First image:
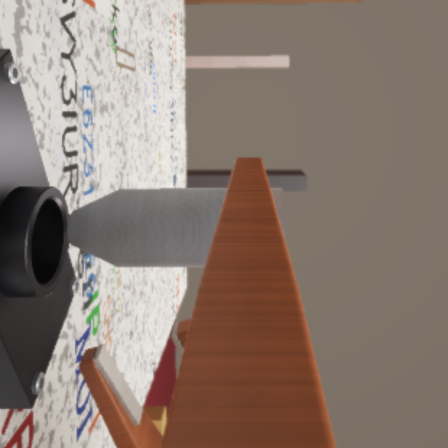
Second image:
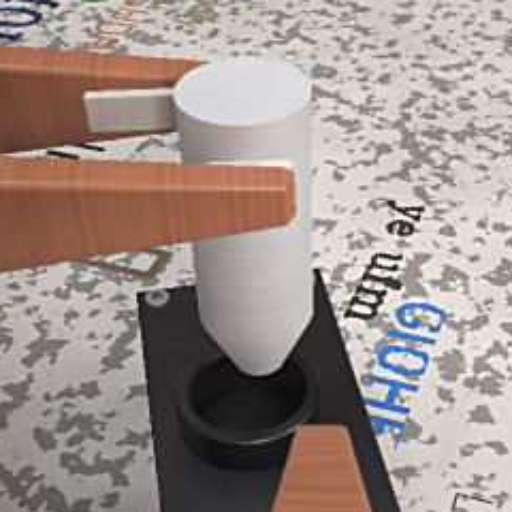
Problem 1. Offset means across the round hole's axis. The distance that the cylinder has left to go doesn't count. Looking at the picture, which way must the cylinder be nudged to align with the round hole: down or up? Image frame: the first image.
Down
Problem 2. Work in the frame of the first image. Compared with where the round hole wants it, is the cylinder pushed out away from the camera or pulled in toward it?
Pushed out
